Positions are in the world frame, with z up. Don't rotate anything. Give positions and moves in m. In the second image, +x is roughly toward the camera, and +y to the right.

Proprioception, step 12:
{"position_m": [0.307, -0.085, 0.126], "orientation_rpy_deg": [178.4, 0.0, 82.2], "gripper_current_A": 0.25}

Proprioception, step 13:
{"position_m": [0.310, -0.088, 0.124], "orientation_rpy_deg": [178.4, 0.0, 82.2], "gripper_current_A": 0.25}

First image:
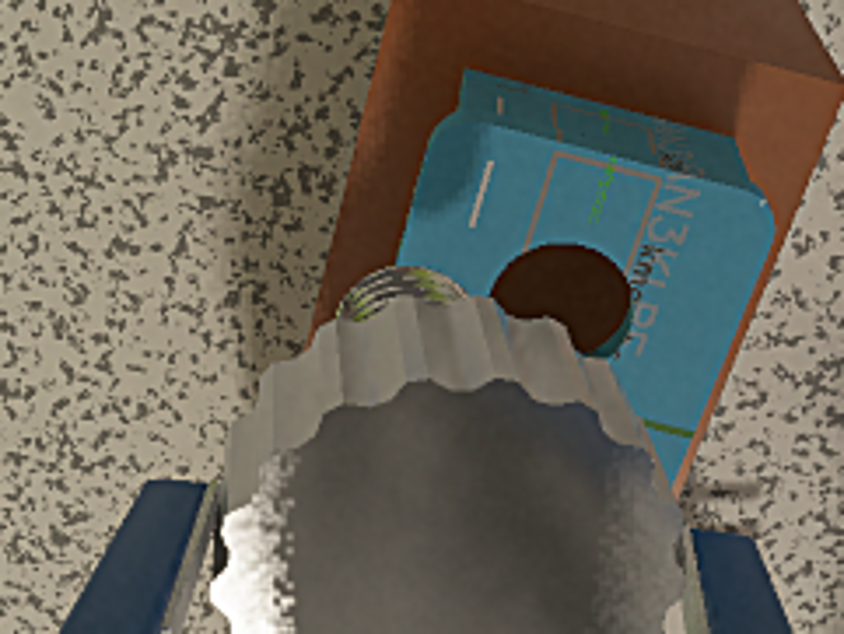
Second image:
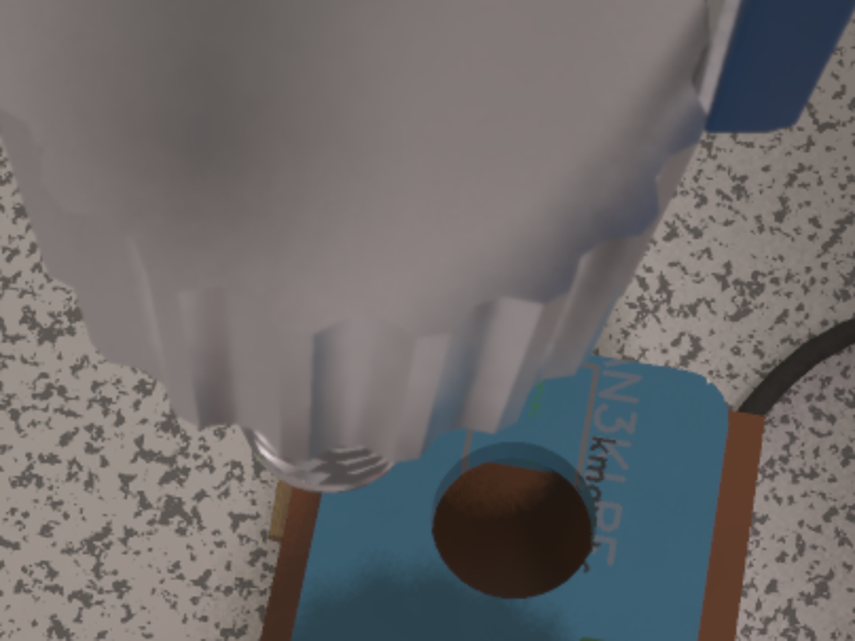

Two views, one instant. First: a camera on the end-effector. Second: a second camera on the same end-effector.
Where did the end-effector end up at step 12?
[0.307, -0.085, 0.126]
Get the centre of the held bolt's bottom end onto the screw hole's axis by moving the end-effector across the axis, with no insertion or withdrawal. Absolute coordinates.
[0.318, -0.067, 0.124]
